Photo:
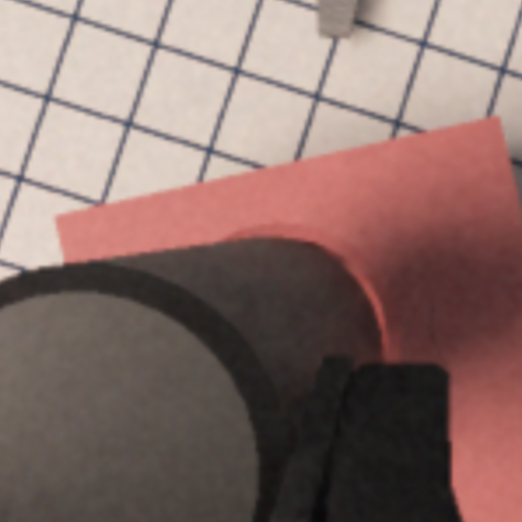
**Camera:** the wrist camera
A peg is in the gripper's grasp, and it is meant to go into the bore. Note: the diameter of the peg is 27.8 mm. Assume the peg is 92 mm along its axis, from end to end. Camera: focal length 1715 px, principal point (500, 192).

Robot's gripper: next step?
Swing the peg's back end 3° right and 2° toward the top of the picture, pivoting on its tip. Then guide it straight in.
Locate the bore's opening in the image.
(281, 342)
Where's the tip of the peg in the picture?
(268, 351)
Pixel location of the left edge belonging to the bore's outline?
(175, 342)
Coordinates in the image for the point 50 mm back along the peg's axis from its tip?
(192, 400)
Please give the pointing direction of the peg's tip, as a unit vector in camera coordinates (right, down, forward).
[0.00, 0.01, 1.00]
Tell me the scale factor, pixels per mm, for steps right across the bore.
7.4
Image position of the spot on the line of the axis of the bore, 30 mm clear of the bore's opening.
(264, 353)
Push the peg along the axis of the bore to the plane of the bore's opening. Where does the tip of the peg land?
(284, 341)
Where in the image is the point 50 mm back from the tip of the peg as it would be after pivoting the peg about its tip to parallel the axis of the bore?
(226, 378)
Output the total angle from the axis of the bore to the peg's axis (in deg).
4°
